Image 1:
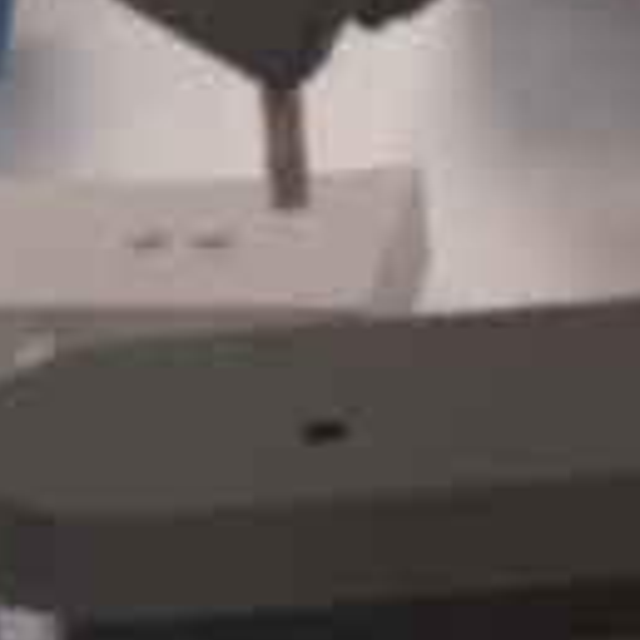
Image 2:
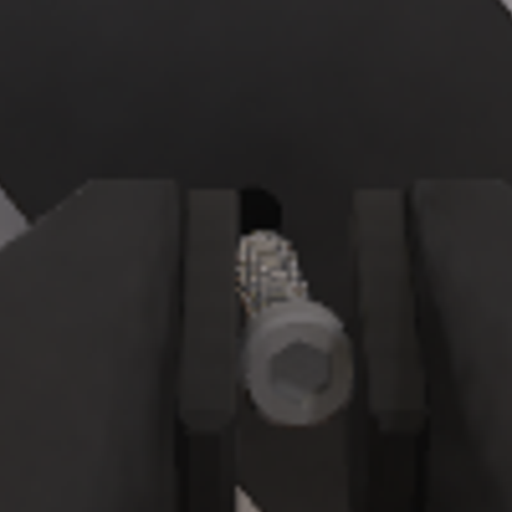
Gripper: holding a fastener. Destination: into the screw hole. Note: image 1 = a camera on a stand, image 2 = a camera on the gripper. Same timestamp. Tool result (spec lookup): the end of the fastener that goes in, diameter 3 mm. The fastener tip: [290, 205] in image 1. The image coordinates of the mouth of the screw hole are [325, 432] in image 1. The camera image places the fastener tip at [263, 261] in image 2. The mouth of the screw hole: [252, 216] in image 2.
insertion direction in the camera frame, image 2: [-0.03, -0.18, 0.98]
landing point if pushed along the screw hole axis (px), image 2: [253, 198]
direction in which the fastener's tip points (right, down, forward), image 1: [-0.02, 0.92, 0.40]
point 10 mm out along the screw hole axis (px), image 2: [257, 253]
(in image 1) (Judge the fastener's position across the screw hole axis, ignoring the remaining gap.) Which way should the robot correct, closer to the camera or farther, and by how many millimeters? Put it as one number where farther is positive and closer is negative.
-0.7 mm
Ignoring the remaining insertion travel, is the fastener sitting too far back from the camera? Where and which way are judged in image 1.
Yes.
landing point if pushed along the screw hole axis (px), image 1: [313, 428]
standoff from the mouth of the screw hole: 16.9 mm
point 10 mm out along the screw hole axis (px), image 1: [311, 301]
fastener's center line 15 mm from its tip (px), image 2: [287, 336]
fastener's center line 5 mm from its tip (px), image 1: [284, 136]
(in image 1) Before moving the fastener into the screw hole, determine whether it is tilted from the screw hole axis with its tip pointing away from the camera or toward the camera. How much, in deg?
2 degrees toward
